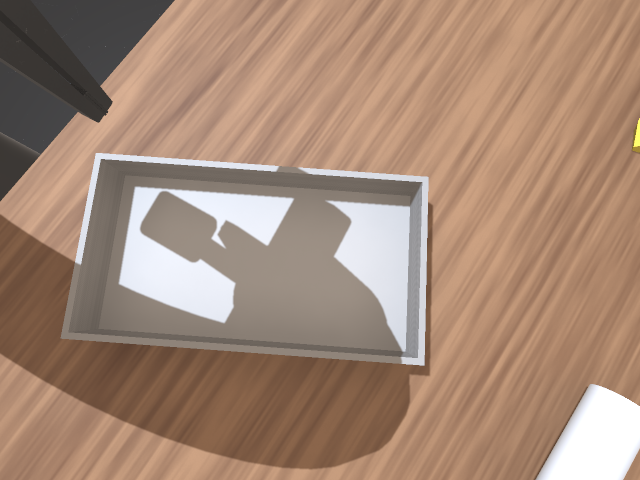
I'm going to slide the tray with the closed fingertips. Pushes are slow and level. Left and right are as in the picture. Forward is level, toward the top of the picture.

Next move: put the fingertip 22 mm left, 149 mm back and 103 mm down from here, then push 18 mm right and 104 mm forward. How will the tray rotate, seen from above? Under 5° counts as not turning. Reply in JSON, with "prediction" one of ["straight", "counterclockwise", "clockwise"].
{"prediction": "clockwise"}
